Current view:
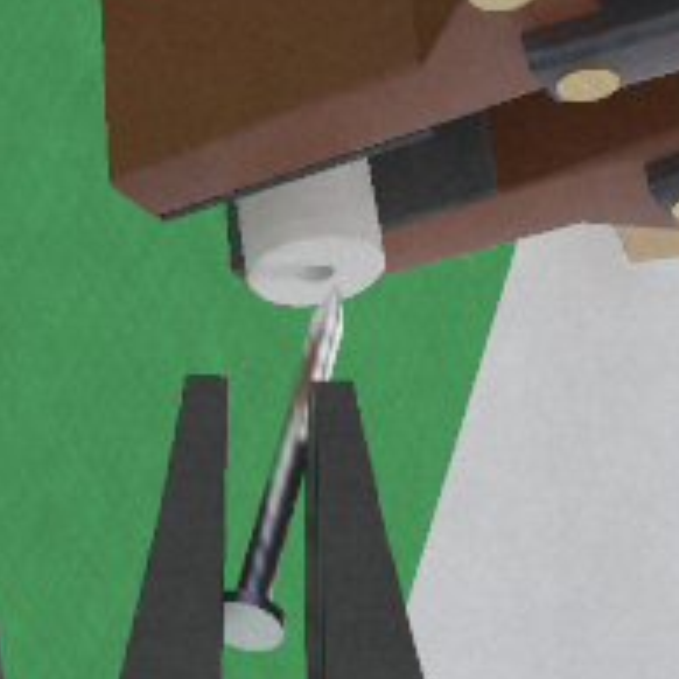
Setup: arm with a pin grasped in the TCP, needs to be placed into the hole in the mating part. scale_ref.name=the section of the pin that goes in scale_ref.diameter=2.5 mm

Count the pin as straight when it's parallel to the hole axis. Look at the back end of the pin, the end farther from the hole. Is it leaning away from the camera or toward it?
Toward it
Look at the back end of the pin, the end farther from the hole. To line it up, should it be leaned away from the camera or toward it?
Away
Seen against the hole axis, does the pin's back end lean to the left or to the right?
left
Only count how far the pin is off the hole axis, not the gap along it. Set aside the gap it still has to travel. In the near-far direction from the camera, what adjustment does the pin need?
Move it farther from the camera.
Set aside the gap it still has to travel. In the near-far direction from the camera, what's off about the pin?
It's too near the camera.
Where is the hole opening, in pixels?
x=317, y=275
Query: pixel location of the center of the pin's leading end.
x=337, y=284
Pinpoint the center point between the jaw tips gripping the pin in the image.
x=266, y=423
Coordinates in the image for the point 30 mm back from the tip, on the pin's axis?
x=249, y=609
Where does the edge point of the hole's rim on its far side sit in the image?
x=318, y=283
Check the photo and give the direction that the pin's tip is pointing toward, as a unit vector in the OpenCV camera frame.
[0.24, -0.62, 0.75]
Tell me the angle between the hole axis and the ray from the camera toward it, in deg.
63.1 degrees
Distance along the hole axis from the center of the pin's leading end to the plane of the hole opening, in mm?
2 mm
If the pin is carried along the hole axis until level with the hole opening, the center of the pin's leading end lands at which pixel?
x=334, y=265
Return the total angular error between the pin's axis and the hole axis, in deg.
24.8 degrees
